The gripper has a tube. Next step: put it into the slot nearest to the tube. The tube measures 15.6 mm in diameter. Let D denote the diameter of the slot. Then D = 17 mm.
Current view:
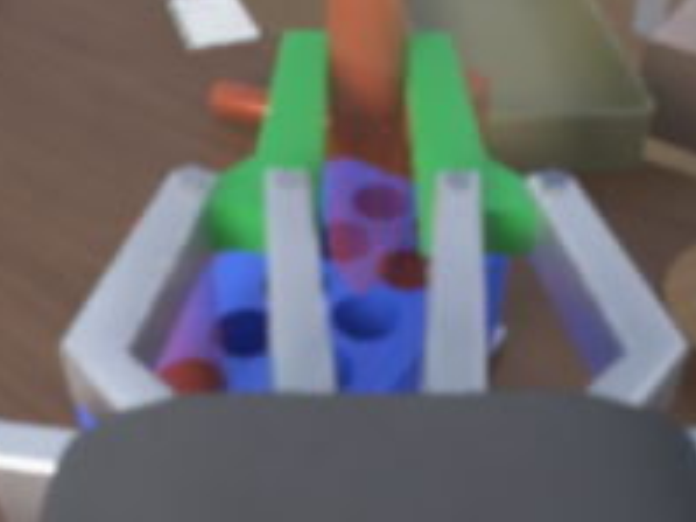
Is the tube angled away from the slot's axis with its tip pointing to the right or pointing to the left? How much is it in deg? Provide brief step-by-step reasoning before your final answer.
Tip at (361, 289)
50 mm back along its center line: (366, 110)
If it were straight, that would be at (366, 112)
The difference has a component of 0.0 px to the right
At about 4.9 px/mm, that's 0.0 / 4.9 = 0.0 mm
Its top leans asin(0.0 / 50) = 0° that way
Answer: 0 degrees
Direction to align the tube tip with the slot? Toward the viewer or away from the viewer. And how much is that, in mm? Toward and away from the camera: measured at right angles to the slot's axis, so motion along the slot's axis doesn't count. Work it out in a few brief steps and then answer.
Tip at (361, 289), slot at (365, 316)
Gap along the axis ≈ 10.7 mm
Pushed straight in, it lands at (360, 321)
Its miss has a component of 4.4 px toward the viewer
Scale that way ≈ 2.9 px/mm
Offset = 4.4 / 2.9 = 1.5 mm
Answer: away, 1.5 mm
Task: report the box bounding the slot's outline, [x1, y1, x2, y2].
[330, 293, 400, 341]
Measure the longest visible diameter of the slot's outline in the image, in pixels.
70 px
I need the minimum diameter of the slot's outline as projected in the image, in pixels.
49 px
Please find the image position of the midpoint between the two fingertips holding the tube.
(367, 52)
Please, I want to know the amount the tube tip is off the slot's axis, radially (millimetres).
2.0 mm
